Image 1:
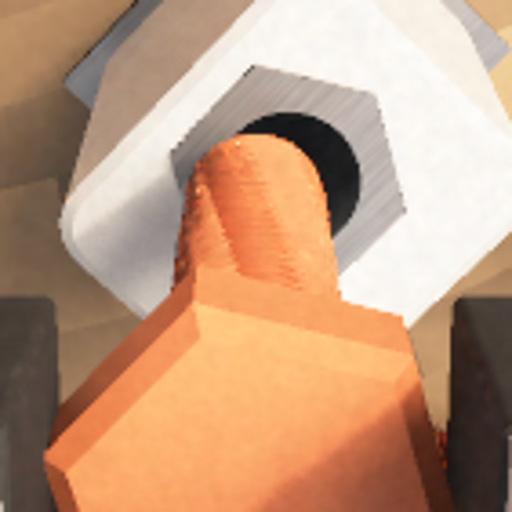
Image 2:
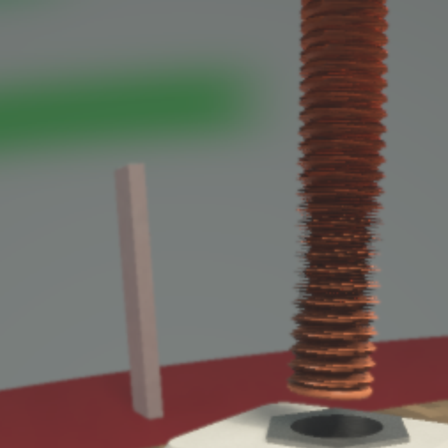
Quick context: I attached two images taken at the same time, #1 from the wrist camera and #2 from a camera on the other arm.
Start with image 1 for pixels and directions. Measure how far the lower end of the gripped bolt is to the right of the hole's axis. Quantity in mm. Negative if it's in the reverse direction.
-4.8

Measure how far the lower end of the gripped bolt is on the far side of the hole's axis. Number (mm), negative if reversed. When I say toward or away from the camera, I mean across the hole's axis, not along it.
0.3

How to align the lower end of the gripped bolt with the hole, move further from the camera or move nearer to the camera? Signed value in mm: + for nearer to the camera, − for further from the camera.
0.3

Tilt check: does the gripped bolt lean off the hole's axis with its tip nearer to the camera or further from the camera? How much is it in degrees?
5° further
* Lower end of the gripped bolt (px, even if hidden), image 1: (255, 201)
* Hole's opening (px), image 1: (288, 183)
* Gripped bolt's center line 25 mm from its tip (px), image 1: (255, 242)
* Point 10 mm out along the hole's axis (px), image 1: (289, 204)
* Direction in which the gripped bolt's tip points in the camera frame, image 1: [0.00, -0.35, 0.94]
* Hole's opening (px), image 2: (337, 425)
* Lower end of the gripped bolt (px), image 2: (329, 391)
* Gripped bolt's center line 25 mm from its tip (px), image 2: (336, 281)
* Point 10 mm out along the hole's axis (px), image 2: (336, 382)
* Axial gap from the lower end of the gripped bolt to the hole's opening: 6.9 mm
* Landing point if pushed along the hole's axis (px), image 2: (329, 420)
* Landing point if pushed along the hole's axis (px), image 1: (255, 186)

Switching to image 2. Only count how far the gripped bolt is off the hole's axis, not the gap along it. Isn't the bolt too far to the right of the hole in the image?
No

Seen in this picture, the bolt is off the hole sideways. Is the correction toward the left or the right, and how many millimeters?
Toward the right, 1.7 mm

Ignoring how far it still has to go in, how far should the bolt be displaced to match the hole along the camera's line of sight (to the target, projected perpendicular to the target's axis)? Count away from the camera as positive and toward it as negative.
-4.5 mm
